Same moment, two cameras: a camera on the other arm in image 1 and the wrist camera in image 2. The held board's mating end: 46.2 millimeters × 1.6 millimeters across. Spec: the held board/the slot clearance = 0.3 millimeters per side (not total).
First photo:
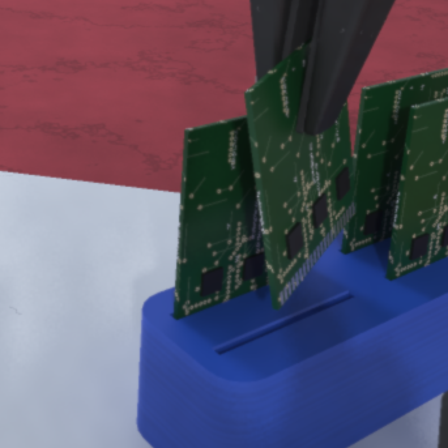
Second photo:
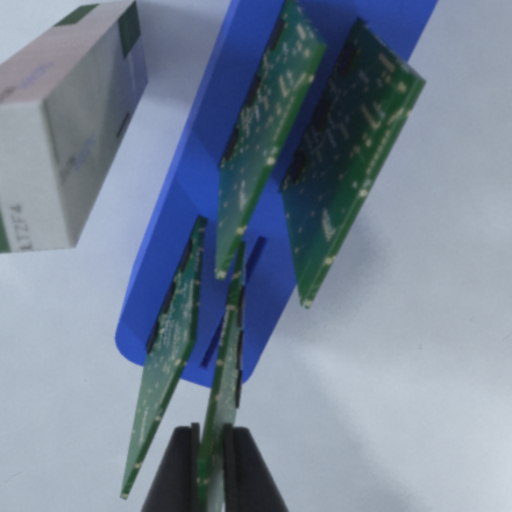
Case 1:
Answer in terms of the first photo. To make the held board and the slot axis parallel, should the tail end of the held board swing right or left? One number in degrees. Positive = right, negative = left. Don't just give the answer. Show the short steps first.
Leading end at x=317, y=257
50 mm back along its center line: x=298, y=75
If it were straight, that would be at x=339, y=68
The difference has a component of 39.9 px left
At about 4.34 px/mm, that's 39.9 / 4.34 = 9.2 mm
Its tail end leans asin(9.2 / 50) = 11° that way, so its leading end points right
Answer: +11
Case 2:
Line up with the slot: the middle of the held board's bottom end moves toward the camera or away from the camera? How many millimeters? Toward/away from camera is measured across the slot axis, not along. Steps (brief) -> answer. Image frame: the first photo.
The first photo: leading end at x=317, y=257, slot at x=288, y=320
The second photo: leading end at x=241, y=311, slot at x=231, y=305
Let g be the gap along the axis, d the offset away from the first photo's camera, and s the offset to the right in the first photo
s ≈ 5.4 mm
In the first photo it looks 16.4 mm out along the axis: 0.84 g + 0.54 d - 0.01 s = 16.4
In the second photo it looks 1.3 mm out along the axis: 0.58 g - 0.76 d - 0.29 s = 1.3
Solving: g = 14.8 mm, d = 7.5 mm
Answer: Toward, 7.5 mm
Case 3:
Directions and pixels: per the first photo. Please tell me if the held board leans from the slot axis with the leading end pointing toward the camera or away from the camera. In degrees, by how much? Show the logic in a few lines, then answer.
If it were straight, the held board would be seen about 61° from end-on
It's seen about 56° from end-on
Its tail end leans 61 - 56 = 5° toward the camera, so its leading end points away from the camera
Answer: Away, 5°
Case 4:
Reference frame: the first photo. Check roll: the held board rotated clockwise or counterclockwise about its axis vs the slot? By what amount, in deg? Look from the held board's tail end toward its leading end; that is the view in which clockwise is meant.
Counterclockwise, 19°
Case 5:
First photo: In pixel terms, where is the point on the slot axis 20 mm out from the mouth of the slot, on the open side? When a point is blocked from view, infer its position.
x=296, y=249
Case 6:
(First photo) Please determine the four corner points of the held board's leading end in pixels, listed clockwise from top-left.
x=350, y=211, x=356, y=212, x=279, y=310, x=273, y=308
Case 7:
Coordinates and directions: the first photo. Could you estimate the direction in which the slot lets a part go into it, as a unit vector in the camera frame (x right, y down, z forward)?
[-0.05, 0.95, 0.32]
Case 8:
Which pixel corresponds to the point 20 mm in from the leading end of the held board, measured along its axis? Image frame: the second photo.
x=230, y=375
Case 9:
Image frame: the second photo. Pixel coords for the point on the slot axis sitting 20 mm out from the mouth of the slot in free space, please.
x=231, y=353
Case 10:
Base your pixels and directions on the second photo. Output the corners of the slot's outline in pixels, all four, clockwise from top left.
x=258, y=236, x=266, y=239, x=206, y=368, x=199, y=366
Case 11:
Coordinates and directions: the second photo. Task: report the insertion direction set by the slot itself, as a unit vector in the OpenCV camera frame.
[0.08, -0.38, 0.92]
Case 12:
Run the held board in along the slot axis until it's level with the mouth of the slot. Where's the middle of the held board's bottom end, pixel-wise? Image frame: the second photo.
x=240, y=279
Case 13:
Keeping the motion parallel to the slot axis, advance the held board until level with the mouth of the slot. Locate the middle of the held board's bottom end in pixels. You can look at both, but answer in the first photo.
x=311, y=307
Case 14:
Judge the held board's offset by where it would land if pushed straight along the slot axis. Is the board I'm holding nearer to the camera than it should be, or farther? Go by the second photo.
It's nearer than it should be.
